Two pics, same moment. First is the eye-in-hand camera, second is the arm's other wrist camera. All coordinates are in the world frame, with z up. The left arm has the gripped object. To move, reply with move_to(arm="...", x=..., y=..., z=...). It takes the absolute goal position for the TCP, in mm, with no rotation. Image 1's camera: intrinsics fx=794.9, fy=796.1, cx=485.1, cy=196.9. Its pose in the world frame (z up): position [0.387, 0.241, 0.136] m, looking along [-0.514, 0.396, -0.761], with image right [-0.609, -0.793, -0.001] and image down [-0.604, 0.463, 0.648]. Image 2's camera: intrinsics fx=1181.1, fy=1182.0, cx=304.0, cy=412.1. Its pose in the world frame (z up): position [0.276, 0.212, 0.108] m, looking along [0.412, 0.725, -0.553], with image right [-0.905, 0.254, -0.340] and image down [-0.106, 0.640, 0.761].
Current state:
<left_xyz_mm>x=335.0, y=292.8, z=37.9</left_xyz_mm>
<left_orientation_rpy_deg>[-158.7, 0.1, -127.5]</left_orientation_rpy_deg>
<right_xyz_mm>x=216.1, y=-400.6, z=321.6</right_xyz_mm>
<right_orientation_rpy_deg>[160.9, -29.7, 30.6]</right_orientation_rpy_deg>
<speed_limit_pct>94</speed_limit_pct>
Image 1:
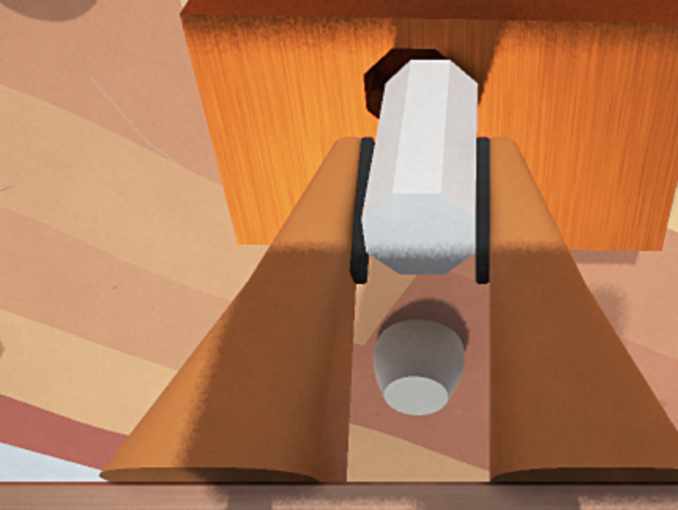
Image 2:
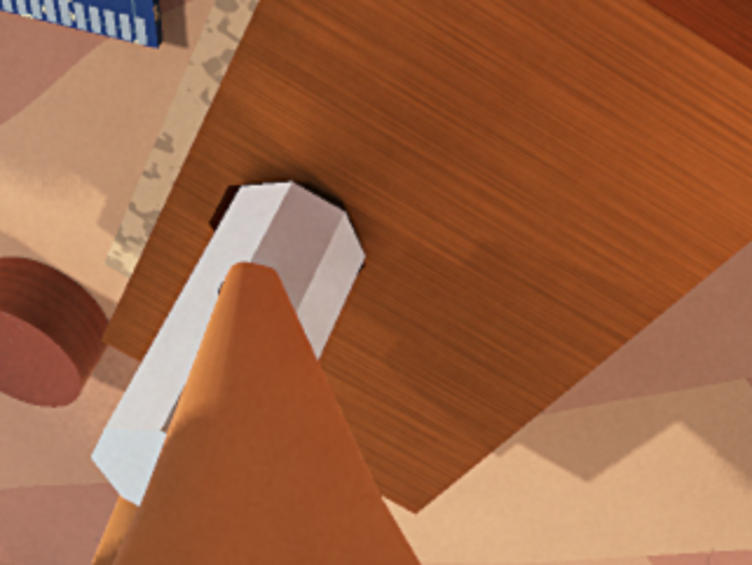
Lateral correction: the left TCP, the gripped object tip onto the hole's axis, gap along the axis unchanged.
move_to(arm="left", x=337.1, y=294.9, z=37.9)

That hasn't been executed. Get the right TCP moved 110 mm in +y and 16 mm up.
move_to(arm="right", x=216.1, y=-290.6, z=337.6)
